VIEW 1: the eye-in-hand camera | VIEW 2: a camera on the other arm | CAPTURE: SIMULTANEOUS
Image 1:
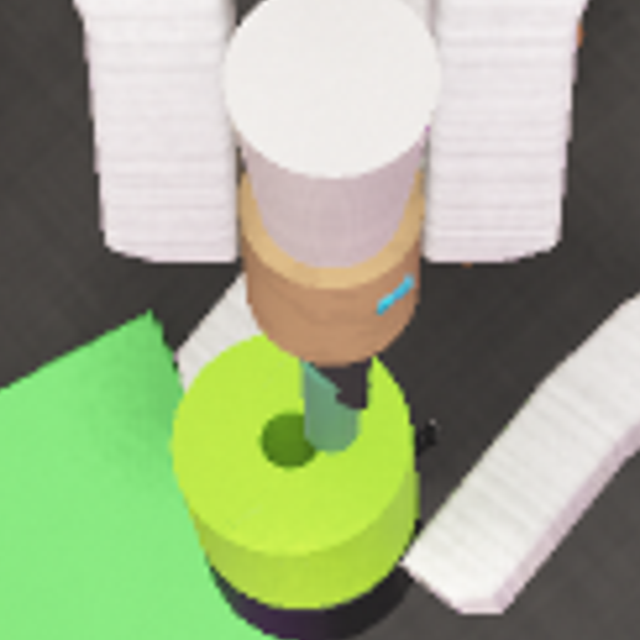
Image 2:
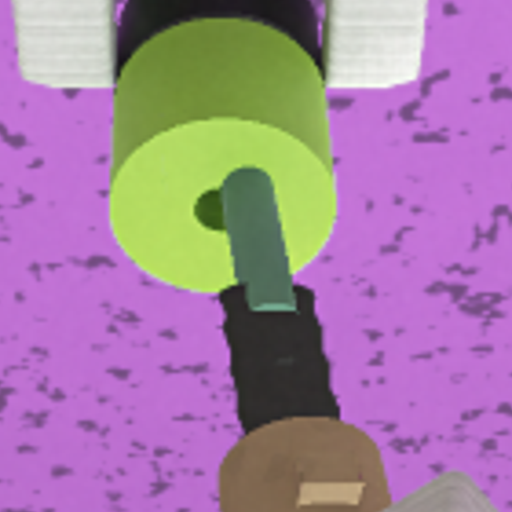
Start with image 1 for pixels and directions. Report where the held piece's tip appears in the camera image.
x=331, y=427
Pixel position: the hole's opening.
x=290, y=439
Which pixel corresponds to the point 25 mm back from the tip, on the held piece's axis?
x=331, y=308
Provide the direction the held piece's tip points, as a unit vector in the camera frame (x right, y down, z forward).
[0.02, 0.28, 0.96]
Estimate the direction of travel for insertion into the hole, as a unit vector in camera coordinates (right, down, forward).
[0.09, 0.34, 0.94]
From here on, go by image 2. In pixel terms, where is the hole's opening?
x=222, y=209
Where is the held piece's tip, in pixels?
x=246, y=186
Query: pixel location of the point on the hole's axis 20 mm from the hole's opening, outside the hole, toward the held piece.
x=227, y=394
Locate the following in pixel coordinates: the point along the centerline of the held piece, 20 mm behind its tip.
x=280, y=370
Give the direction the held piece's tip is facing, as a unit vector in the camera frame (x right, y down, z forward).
[-0.11, -0.66, 0.74]
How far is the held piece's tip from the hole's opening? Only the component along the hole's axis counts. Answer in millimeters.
0 mm
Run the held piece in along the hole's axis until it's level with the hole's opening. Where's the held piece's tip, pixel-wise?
x=246, y=183
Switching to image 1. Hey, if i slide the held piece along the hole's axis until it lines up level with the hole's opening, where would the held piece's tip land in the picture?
x=332, y=428
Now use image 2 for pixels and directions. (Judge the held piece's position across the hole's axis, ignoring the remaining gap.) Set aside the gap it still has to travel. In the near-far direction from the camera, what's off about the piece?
It's too near the camera.
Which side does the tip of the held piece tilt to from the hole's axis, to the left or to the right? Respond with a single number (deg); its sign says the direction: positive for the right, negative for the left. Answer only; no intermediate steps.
-5
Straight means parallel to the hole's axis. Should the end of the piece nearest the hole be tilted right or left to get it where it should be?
right
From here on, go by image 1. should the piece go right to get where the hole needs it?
no
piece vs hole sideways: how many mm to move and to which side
3 mm, left
